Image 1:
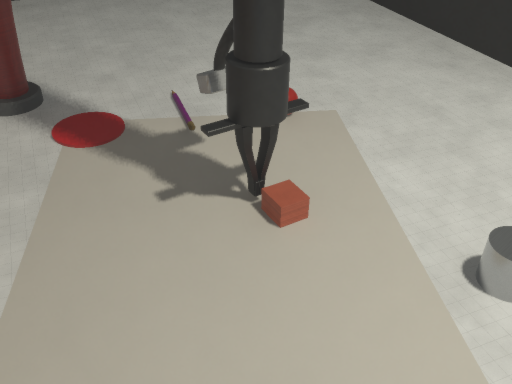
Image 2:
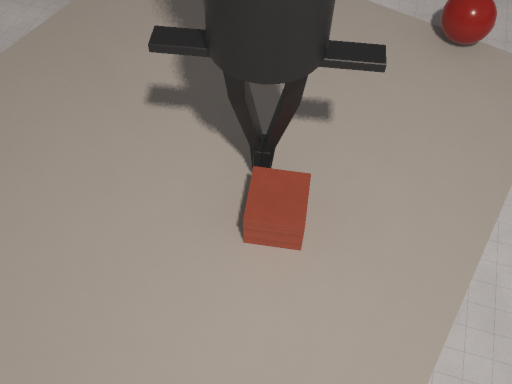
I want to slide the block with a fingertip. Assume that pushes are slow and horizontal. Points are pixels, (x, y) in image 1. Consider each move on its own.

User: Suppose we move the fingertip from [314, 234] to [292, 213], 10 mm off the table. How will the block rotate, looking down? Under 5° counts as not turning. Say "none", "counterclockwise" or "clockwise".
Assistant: none

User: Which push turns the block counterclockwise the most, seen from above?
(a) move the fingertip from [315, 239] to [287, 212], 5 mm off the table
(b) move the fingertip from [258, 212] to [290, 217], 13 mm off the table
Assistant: (b)

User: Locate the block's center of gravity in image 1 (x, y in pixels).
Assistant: [284, 203]
